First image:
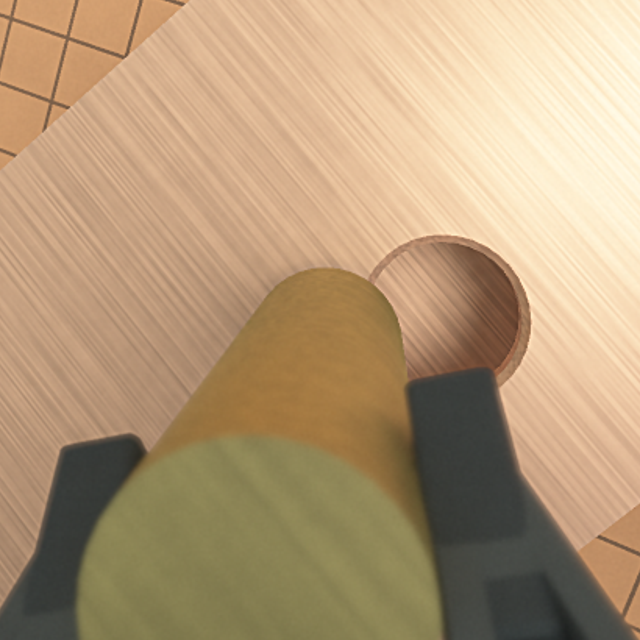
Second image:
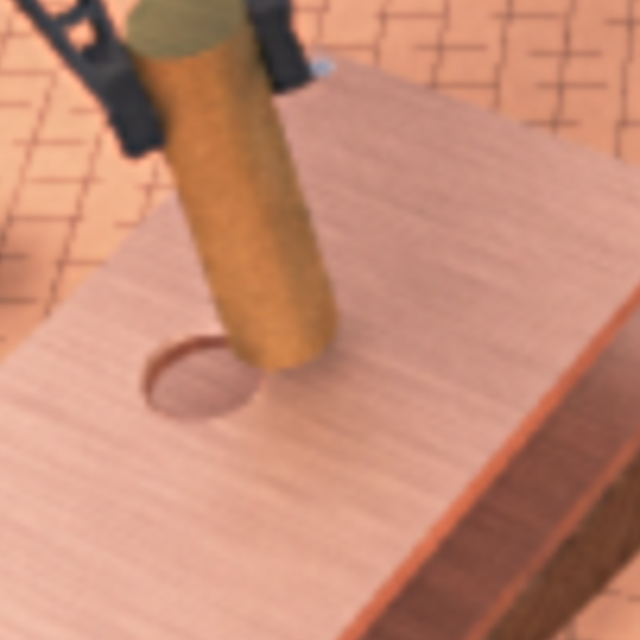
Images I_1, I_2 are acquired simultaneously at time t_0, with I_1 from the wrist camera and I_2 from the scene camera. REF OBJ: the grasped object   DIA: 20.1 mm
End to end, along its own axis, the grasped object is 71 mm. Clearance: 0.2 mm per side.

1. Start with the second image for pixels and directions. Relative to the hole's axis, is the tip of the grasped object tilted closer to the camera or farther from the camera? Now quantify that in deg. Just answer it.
closer, 2°
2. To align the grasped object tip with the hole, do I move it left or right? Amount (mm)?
left, 15.3 mm
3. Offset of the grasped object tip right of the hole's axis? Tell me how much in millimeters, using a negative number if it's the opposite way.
15.3
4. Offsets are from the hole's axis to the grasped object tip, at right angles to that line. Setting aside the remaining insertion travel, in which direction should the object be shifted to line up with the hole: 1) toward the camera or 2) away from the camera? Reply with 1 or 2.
1
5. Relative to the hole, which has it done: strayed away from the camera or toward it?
away
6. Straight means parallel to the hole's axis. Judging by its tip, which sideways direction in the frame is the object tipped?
Right
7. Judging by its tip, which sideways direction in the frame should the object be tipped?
Left
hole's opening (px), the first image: (443, 320)
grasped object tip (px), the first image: (326, 343)
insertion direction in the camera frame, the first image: [0.15, 0.02, 0.99]
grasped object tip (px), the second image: (283, 327)
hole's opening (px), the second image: (203, 373)
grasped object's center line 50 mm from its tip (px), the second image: (215, 115)
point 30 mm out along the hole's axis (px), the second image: (169, 251)
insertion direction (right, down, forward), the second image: [0.11, 0.68, 0.72]
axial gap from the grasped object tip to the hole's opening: 2.3 mm
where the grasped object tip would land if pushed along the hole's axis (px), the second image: (286, 336)
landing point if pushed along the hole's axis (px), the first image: (327, 339)
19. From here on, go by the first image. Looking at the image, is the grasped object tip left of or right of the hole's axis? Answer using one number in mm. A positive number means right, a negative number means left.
-15.4
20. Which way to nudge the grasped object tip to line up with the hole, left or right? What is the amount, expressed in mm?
right, 15.4 mm
